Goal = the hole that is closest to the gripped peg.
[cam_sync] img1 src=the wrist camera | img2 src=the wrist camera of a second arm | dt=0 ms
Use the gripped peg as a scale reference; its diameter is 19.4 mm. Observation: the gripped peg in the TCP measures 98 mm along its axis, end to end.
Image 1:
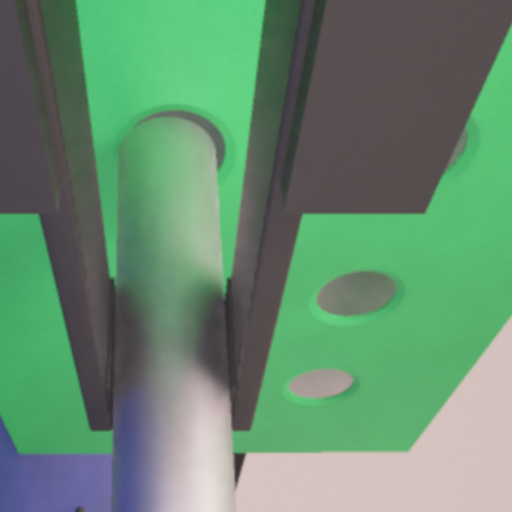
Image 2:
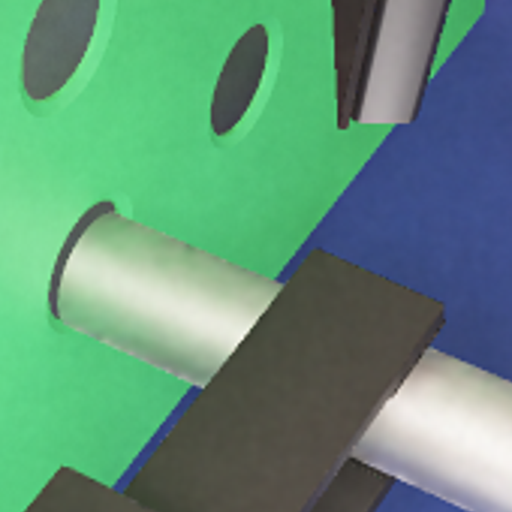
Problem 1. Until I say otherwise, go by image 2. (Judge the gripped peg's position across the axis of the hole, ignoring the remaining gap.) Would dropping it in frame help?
No
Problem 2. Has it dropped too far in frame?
Yes
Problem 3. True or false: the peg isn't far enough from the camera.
False
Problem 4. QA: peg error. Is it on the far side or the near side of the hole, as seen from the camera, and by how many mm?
Far side, 1 mm
